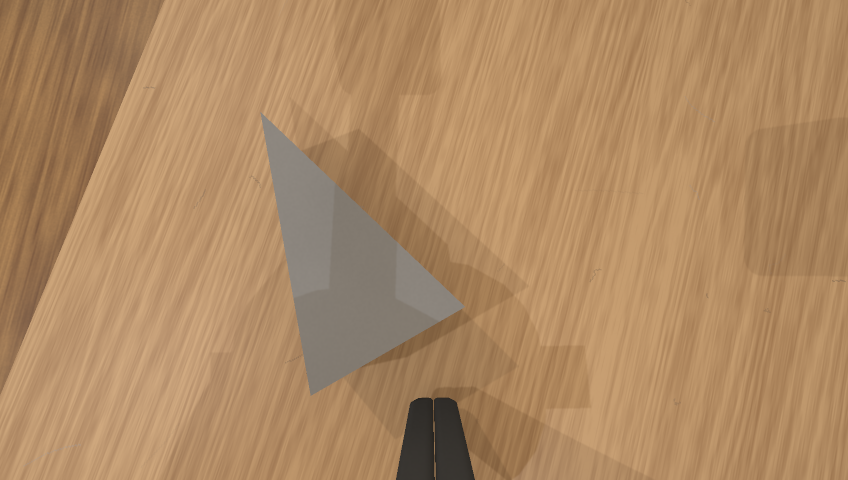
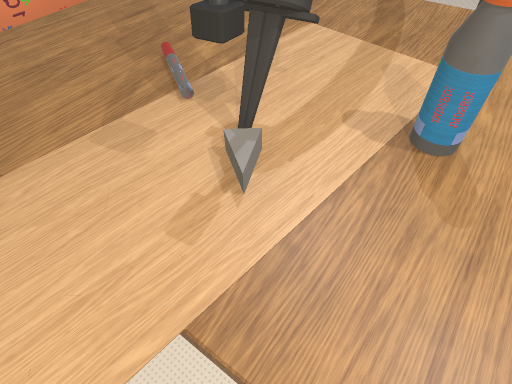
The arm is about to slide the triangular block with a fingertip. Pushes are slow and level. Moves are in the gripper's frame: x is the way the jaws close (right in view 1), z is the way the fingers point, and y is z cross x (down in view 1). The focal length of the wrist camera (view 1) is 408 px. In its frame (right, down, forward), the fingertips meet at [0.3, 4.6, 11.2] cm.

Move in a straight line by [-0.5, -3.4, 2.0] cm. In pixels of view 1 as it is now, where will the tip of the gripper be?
[413, 264]

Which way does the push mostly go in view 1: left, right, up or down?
up

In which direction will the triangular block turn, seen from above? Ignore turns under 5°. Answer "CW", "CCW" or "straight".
CCW
